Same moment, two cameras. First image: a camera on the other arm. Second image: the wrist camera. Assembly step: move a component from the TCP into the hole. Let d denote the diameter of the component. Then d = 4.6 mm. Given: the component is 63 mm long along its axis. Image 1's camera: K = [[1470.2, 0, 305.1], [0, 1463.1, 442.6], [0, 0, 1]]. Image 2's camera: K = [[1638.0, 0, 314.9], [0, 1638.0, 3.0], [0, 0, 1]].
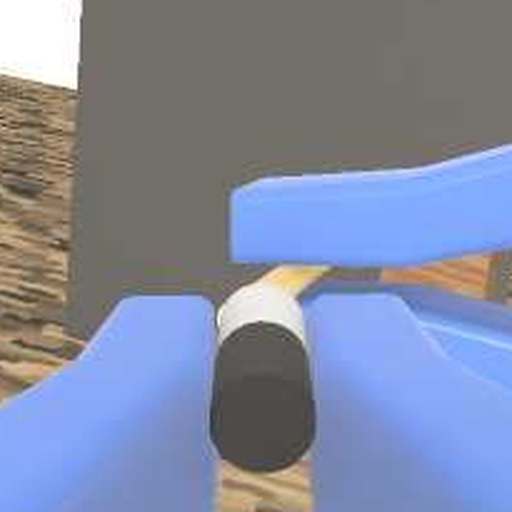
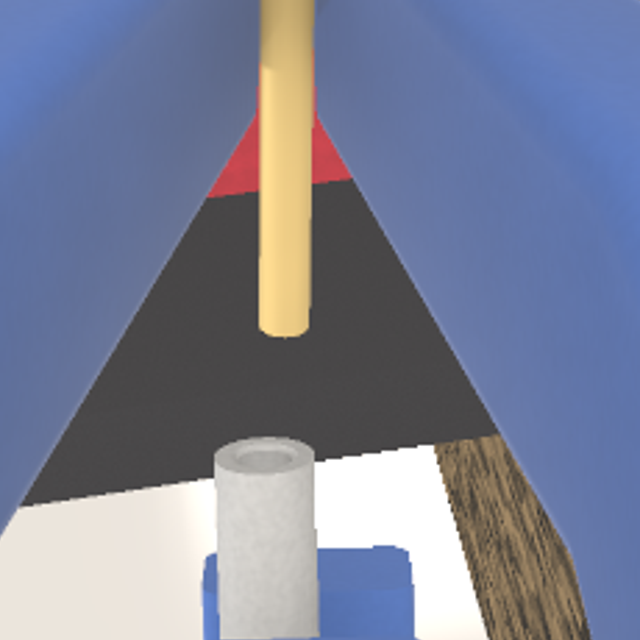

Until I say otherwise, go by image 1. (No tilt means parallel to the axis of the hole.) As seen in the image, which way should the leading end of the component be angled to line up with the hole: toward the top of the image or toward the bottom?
bottom
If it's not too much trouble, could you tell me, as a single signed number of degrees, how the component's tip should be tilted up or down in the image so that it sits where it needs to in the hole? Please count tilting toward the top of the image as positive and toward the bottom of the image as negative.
-2.2°
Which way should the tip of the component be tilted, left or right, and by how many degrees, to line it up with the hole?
Right, 13.1 degrees
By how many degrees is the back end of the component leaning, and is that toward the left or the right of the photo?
13.1°, toward the right.
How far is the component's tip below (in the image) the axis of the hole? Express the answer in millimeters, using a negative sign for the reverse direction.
2.1
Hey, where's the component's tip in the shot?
[236, 320]
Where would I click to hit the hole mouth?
[261, 324]
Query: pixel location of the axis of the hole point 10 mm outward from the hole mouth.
[261, 304]
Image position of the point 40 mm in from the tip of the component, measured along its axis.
[304, 267]
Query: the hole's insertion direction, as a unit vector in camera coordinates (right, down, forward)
[0.03, 0.31, -0.95]
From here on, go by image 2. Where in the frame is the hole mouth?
[264, 455]
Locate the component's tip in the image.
[284, 324]
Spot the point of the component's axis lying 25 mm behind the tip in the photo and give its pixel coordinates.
[286, 69]
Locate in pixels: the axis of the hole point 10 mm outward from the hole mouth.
[261, 348]
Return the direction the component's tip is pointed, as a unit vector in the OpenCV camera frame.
[-0.01, 0.95, 0.32]
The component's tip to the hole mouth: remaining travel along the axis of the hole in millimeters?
11.2 mm
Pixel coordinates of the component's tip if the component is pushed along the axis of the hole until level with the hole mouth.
[287, 443]
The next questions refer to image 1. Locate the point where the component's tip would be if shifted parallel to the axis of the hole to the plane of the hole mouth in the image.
[235, 343]
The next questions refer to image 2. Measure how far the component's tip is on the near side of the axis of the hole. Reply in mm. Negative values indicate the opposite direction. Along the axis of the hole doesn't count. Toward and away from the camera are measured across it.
-2.8
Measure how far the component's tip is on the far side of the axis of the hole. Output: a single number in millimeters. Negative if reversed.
2.8
